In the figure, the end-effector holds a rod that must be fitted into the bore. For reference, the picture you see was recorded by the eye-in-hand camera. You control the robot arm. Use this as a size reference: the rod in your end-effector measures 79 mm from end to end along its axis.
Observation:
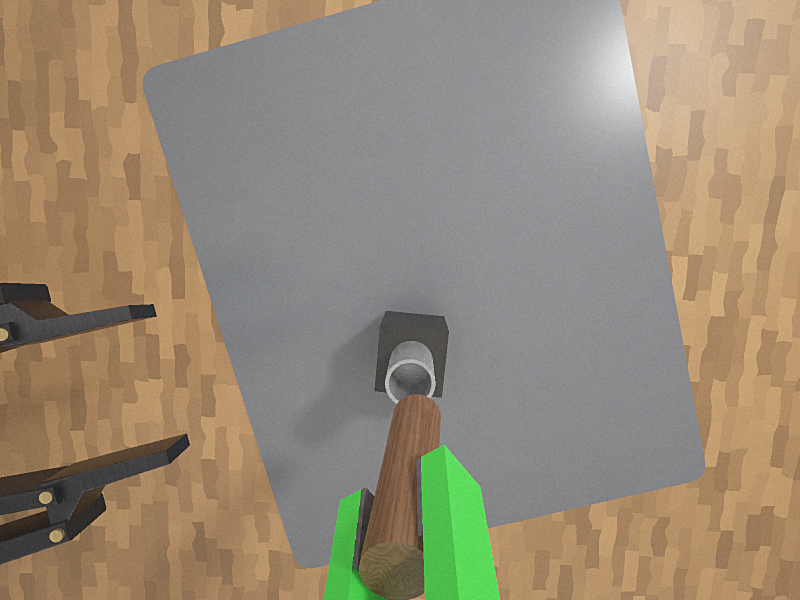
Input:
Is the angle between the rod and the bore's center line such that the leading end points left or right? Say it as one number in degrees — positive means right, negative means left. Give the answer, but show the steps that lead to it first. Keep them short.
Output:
Leading end at (417,415)
50 mm back along its center line: (406,497)
If it were straight, that would be at (416,474)
The difference has a component of 10.1 px left
At about 3.11 px/mm, that's 10.1 / 3.11 = 3.2 mm
Its tail end leans asin(3.2 / 50) = 4° that way, so its leading end points right
Final answer: +4
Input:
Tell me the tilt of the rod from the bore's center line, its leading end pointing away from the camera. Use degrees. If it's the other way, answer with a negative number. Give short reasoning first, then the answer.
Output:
Leading end at (417,415)
50 mm back along its center line: (406,497)
If it were straight, that would be at (416,474)
The difference has a component of 23.8 px farther from the camera
At about 2.91 px/mm, that's 23.8 / 2.91 = 8.2 mm
Its tail end leans asin(8.2 / 50) = 9° that way, so its leading end points closer to the camera
Final answer: -9
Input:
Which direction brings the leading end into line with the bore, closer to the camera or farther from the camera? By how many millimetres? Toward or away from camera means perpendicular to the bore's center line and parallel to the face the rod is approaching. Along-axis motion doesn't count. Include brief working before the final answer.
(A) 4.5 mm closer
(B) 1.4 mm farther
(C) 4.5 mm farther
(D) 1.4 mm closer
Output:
Leading end at (417,415), bore at (410,383)
Gap along the axis ≈ 29.1 mm
Pushed straight in, it lands at (417,392)
Its miss has a component of 9.0 px farther from the camera
Scale that way ≈ 2.0 px/mm
Offset = 9.0 / 2.0 = 4.5 mm
Final answer: A
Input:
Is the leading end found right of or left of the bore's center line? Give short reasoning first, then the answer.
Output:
Leading end at (417,415), bore at (410,383)
Gap along the axis ≈ 29.1 mm
Pushed straight in, it lands at (417,392)
Its miss has a component of 7.1 px right
Scale that way ≈ 2.08 px/mm
Offset = 7.1 / 2.08 = 3.4 mm
Final answer: right
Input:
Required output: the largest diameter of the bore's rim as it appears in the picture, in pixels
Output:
43 px
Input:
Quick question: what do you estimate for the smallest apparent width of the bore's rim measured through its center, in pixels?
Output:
41 px
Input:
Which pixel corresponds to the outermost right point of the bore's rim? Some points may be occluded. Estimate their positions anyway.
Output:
(431,384)
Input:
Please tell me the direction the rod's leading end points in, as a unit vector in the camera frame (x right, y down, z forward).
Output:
[0.09, -0.30, 0.95]
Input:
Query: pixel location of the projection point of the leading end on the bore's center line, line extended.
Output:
(409,405)
